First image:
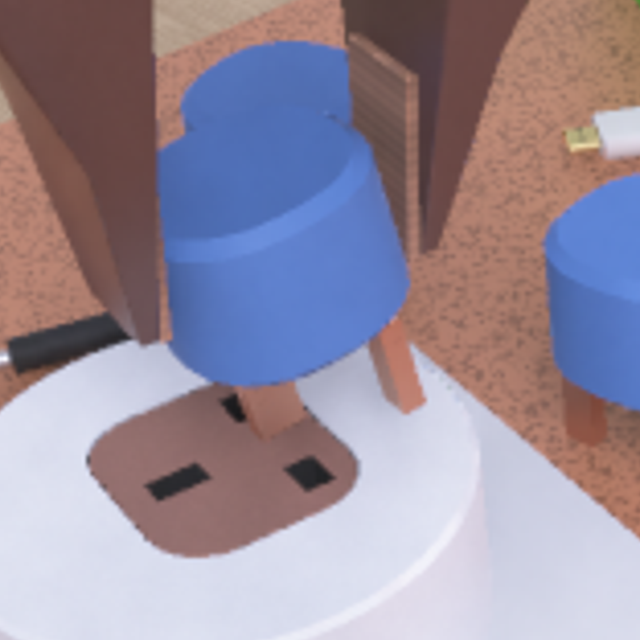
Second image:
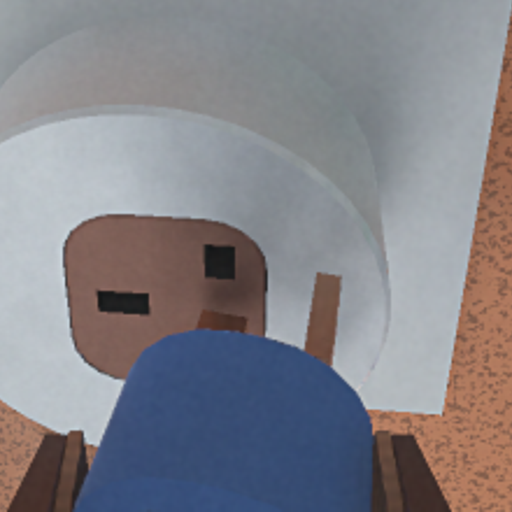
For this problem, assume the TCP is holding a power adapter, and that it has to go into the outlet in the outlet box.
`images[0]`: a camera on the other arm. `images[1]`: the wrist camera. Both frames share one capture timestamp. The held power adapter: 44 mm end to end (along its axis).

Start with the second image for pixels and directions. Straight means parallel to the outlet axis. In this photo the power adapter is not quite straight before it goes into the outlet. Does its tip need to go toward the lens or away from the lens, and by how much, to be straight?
Toward the lens, 3°
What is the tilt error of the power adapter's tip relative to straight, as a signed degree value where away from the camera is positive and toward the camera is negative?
+3°
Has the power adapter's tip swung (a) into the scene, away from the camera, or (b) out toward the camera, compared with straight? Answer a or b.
a
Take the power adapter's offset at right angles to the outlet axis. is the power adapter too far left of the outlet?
no
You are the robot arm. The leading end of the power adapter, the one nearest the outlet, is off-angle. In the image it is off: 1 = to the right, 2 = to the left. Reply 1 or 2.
1
